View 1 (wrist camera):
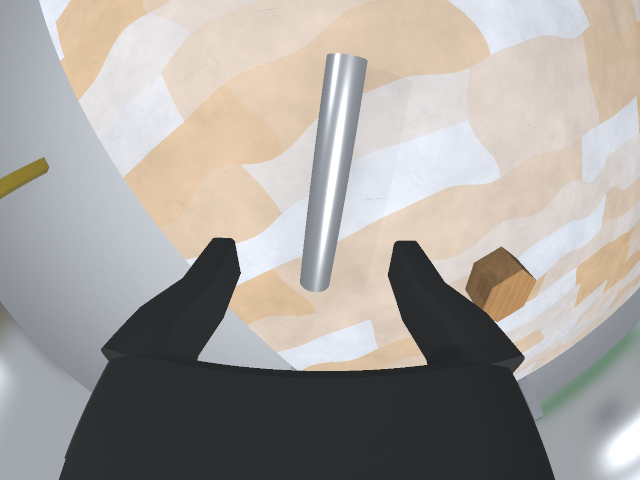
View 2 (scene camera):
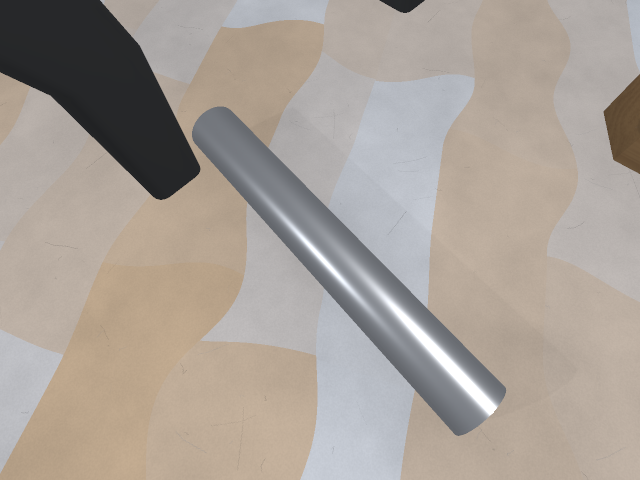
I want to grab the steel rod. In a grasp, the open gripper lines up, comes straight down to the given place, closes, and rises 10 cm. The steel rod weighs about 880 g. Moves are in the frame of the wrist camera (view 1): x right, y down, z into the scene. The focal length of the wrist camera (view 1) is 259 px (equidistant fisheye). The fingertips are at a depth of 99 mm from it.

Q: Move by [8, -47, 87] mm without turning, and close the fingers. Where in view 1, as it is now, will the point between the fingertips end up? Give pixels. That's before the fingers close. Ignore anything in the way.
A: [327, 186]

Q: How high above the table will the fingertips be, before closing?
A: 20 mm

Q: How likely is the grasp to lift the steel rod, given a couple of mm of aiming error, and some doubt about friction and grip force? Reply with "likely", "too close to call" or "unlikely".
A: unlikely

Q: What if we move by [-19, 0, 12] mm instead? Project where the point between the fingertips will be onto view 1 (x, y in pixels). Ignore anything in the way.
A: [270, 257]

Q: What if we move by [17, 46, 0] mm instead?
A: [355, 367]

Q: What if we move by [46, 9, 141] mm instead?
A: [366, 258]

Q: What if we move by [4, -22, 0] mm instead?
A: [324, 203]
